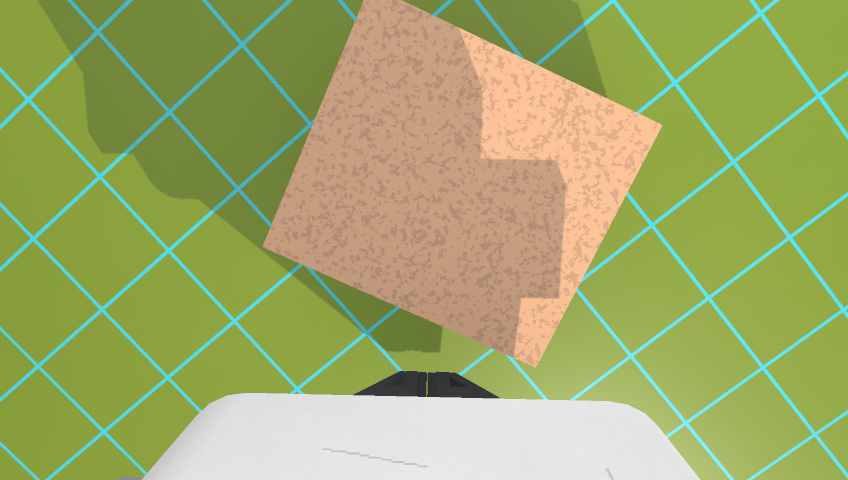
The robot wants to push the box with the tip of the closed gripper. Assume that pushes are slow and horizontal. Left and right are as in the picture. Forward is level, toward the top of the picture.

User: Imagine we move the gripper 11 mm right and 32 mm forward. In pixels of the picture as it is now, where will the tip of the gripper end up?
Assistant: (469, 263)

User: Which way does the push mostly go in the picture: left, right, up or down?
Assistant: up

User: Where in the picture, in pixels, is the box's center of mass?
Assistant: (454, 182)

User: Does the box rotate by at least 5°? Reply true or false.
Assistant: true
